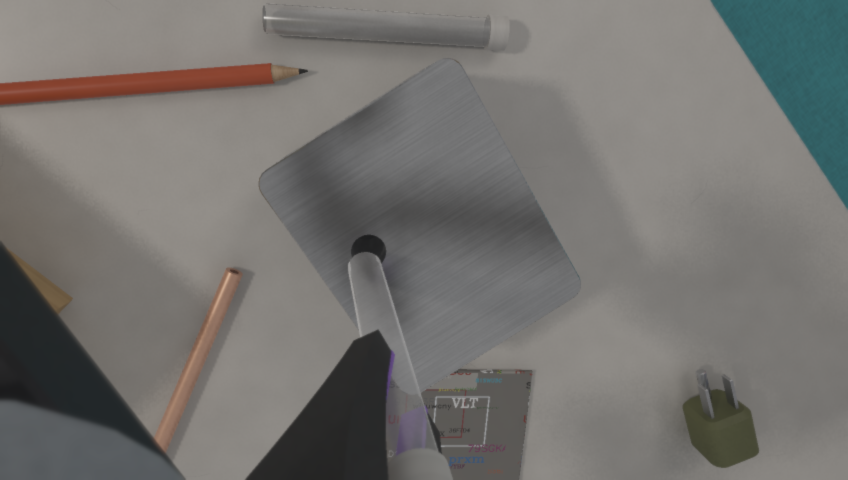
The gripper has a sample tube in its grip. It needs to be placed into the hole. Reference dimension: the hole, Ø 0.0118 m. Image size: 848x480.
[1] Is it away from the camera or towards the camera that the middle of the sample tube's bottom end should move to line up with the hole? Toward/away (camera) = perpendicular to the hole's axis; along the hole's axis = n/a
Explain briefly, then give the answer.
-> Tip at [364, 265], hole at [368, 251]
Gap along the axis ≈ 2.2 mm
Pushed straight in, it lands at [364, 264]
Its miss has a component of 11.8 px away from the camera
Scale that way ≈ 2.88 px/mm
Offset = 11.8 / 2.88 = 4.1 mm
Answer: towards
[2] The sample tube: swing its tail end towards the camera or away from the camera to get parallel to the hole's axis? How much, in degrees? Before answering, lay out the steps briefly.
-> Tip at [364, 265]
50 mm back along its center line: [386, 356]
If it were straight, that would be at [368, 322]
The difference has a component of 38.2 px away from the camera
At about 3.74 px/mm, that's 38.2 / 3.74 = 10.2 mm
Its tail end leans asin(10.2 / 50) = 12° that way, so its tip points towards the camera
Answer: 12 deg towards
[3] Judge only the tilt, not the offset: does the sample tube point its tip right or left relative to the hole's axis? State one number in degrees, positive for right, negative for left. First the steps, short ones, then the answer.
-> Tip at [364, 265]
50 mm back along its center line: [386, 356]
If it were straight, that would be at [368, 322]
The difference has a component of 15.1 px right
At about 4.05 px/mm, that's 15.1 / 4.05 = 3.7 mm
Its tail end leans asin(3.7 / 50) = 4° that way, so its tip points left
Answer: -4
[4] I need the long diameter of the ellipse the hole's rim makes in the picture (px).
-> 35
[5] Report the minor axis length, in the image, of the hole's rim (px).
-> 34
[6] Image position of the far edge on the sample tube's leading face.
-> [365, 278]
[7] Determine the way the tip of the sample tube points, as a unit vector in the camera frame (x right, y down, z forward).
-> [-0.21, -0.42, 0.88]
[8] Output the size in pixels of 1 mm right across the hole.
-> 3.0
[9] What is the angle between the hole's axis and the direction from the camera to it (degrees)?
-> 15
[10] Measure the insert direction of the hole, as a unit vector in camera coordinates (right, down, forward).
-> [-0.12, -0.23, 0.96]
